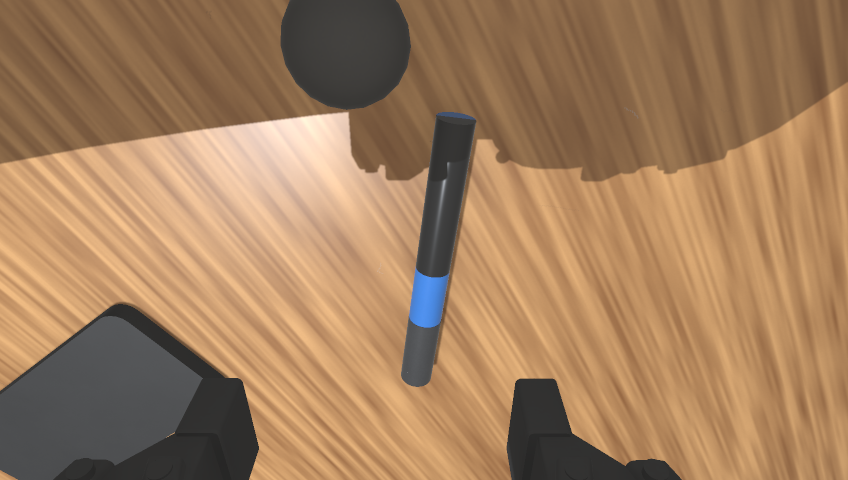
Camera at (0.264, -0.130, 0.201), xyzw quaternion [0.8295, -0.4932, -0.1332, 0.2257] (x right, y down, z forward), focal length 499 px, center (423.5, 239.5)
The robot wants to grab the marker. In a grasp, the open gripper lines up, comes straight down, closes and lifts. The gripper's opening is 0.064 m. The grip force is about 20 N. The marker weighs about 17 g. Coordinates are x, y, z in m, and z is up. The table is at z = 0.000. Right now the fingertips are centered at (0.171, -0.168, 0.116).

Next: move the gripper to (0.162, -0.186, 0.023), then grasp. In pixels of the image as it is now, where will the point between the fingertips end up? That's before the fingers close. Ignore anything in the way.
(425, 264)

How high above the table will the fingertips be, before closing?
0.023 m

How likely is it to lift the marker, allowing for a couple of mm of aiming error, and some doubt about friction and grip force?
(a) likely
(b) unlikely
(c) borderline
b

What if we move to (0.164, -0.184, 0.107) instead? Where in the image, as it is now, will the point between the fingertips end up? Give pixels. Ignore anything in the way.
(423, 422)

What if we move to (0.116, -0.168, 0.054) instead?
(332, 372)
